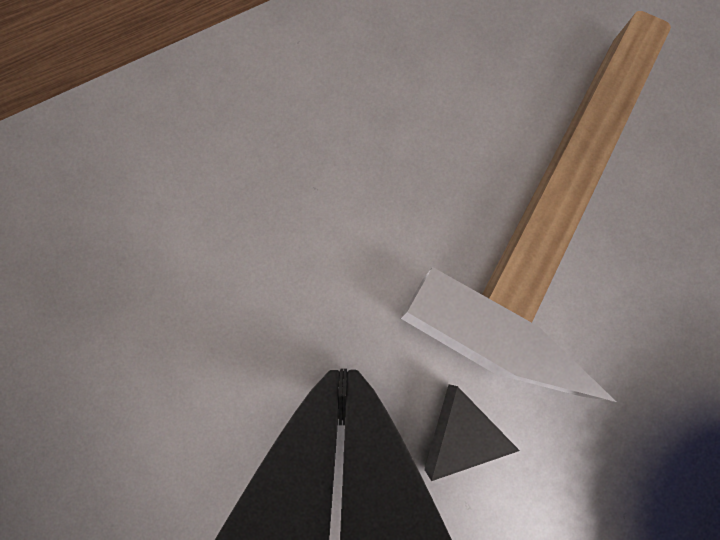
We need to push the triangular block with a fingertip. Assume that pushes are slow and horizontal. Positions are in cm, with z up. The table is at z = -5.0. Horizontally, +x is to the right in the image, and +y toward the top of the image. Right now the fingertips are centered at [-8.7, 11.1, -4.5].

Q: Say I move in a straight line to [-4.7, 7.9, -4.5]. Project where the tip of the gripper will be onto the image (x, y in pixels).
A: [442, 466]

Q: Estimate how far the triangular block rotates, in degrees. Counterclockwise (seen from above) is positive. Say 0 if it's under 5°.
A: 48

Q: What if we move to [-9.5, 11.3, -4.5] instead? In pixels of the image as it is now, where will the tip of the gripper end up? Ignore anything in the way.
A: [324, 374]

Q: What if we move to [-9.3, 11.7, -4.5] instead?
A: [328, 365]
